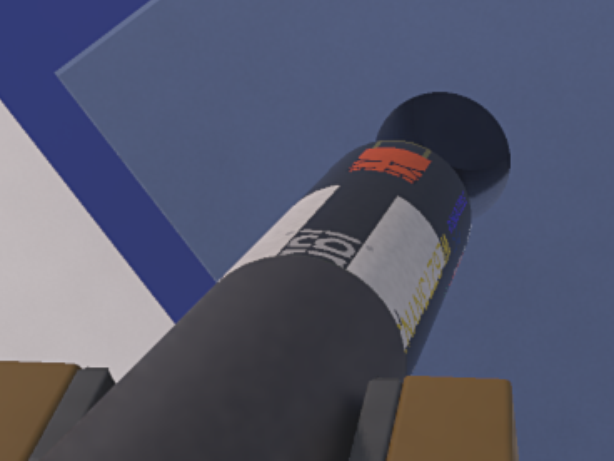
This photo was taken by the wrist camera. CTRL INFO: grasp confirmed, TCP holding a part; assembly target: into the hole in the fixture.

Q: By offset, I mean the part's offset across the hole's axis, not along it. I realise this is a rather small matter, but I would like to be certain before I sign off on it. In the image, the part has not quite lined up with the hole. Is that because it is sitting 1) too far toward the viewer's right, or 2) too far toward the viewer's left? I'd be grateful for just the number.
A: 1
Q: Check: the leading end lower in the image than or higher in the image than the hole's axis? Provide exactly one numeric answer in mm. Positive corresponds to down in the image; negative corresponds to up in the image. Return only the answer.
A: -4.3
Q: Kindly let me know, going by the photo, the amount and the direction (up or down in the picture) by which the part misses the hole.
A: Up, 4.3 mm
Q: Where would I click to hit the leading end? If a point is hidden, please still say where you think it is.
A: (394, 215)
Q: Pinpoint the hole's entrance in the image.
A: (441, 159)
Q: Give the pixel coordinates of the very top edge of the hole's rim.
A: (440, 91)
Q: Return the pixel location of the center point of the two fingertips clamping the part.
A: (261, 423)
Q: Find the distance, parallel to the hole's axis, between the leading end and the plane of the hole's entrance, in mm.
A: 32.9 mm
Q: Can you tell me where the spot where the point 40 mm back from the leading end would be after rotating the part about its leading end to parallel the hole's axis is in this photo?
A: (254, 429)
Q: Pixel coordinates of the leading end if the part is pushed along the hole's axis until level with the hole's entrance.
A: (449, 132)
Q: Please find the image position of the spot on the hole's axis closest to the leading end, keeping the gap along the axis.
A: (385, 251)
